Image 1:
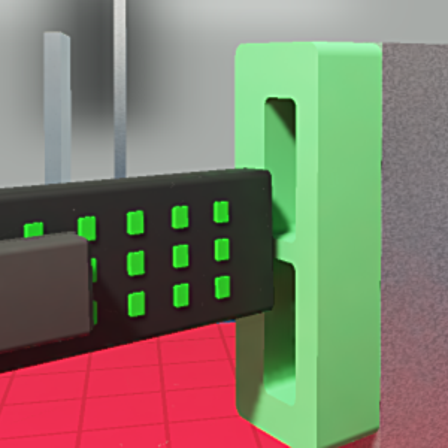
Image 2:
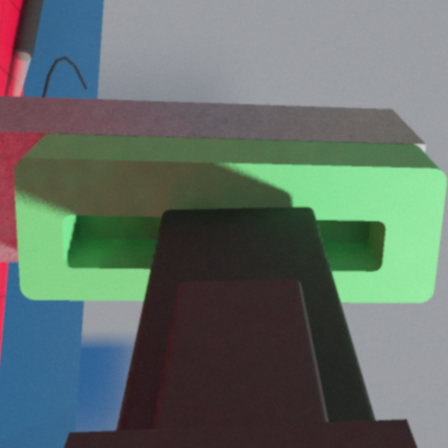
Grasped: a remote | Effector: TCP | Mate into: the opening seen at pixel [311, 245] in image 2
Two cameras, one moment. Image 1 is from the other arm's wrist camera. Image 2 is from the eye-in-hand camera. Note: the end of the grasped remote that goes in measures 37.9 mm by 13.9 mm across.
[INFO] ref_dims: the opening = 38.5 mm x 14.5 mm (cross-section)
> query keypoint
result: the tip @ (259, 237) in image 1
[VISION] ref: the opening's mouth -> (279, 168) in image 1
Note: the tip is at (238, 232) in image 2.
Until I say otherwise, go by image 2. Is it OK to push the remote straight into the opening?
No. Swing the remote's tail end 2° toward the viewer, pivoting on its tip. Twist it 2° clockwise, as seen from its tail end. Shift the remote 1.79 cm to the right and 0.82 cm away from the viewer. Then push it straight in.
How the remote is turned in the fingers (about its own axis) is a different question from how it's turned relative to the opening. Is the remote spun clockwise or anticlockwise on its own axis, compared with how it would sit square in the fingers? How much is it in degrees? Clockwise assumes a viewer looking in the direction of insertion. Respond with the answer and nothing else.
0°
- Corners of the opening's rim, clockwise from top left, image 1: (264, 96), (296, 98), (295, 244), (264, 235)
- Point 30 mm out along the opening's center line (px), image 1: (181, 177)
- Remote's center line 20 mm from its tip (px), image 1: (196, 247)
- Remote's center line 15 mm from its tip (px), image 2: (240, 260)
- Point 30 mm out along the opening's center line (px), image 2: (326, 303)
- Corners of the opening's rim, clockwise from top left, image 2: (238, 218), (386, 221), (381, 271), (236, 270)
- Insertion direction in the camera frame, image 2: [-0.08, -0.27, 0.96]
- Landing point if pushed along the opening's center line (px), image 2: (238, 227)
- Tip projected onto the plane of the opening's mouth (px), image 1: (269, 236)
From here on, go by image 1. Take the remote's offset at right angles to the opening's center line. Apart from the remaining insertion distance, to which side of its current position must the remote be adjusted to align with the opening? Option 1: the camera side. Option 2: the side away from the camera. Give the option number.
1
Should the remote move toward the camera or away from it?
toward
